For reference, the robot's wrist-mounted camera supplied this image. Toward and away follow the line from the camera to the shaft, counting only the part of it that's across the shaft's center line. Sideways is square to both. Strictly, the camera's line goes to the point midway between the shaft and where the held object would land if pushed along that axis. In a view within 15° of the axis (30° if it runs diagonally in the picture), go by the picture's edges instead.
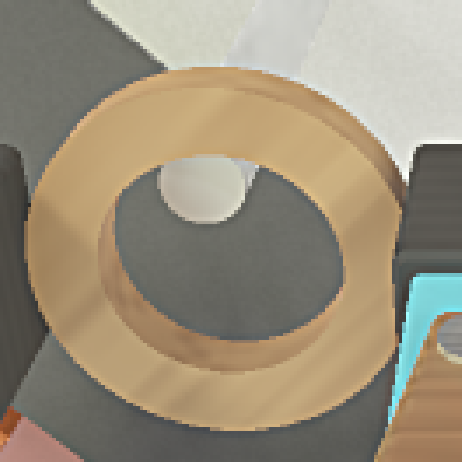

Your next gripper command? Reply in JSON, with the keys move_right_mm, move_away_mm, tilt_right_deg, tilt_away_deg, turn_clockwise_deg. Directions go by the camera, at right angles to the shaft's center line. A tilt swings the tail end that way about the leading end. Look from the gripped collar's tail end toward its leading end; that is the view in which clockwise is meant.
{"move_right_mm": -3.9, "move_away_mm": 0.3, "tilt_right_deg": 0, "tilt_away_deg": 0, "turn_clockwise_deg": 0}
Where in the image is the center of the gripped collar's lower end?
[233, 239]
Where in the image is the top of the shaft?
[202, 184]
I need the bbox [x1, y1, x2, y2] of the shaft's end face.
[159, 145, 245, 222]
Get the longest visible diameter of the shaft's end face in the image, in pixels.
88
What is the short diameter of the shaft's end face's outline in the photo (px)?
75
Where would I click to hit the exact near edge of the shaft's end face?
[218, 149]
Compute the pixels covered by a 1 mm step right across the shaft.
12.9
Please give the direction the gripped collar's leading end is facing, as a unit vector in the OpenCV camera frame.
[0.02, -0.39, 0.92]
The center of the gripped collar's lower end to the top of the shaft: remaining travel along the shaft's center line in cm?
0.61 cm
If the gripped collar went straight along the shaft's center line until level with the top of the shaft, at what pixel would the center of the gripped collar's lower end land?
[249, 202]
